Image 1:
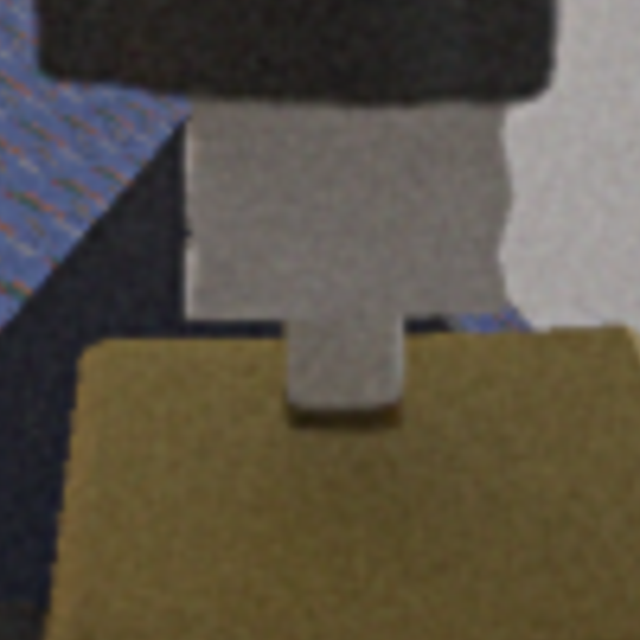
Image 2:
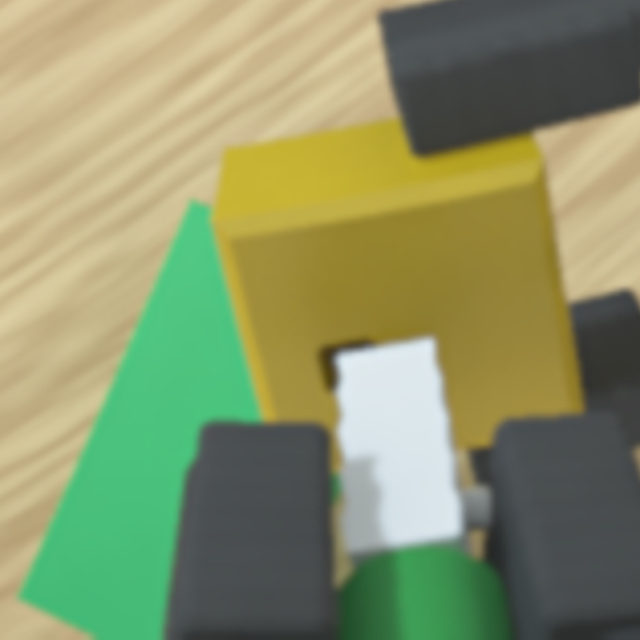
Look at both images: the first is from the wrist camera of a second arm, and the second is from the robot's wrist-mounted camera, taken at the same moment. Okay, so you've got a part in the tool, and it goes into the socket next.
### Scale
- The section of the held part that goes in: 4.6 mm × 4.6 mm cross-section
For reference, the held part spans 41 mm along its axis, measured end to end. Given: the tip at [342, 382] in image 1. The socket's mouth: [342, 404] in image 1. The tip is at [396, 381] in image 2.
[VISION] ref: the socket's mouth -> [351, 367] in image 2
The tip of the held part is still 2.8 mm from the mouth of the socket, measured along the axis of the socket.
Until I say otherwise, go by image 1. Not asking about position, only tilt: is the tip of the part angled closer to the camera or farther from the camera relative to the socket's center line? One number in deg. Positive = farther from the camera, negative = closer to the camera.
0
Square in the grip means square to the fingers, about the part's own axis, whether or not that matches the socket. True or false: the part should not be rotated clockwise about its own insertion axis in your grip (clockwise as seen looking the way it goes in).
False
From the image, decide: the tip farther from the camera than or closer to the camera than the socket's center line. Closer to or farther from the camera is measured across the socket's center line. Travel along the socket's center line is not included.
closer
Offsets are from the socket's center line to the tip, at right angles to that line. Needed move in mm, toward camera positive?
-3.4 mm
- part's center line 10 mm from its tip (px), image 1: [343, 160]
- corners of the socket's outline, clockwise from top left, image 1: [283, 382], [393, 378], [404, 428], [287, 431]
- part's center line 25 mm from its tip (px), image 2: [417, 590]
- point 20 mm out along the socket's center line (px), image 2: [359, 520]
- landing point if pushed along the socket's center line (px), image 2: [394, 362]
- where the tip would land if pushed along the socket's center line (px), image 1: [341, 441]
